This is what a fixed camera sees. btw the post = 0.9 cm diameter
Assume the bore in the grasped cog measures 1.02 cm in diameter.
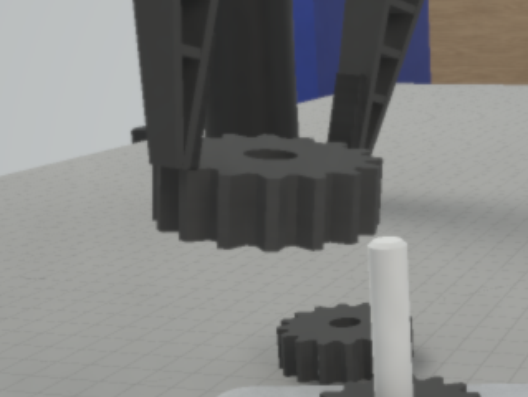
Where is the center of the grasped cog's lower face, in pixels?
(268, 221)
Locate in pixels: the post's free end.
(387, 239)
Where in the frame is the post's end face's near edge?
(387, 243)
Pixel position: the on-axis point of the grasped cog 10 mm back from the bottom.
(270, 170)
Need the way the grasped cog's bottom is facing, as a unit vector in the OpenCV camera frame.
[-0.09, 0.97, 0.24]
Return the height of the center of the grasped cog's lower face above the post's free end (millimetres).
12.9
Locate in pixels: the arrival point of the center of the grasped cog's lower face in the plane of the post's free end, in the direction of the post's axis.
(273, 285)
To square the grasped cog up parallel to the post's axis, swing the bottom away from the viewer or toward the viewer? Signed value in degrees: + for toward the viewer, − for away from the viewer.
3
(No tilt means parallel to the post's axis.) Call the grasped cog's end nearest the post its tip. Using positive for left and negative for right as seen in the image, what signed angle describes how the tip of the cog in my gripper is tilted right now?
5°
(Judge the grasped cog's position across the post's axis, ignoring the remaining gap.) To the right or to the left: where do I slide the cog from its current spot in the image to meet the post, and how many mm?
To the right, 24.1 mm
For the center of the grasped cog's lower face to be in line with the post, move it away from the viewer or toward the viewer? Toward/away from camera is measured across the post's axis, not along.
away
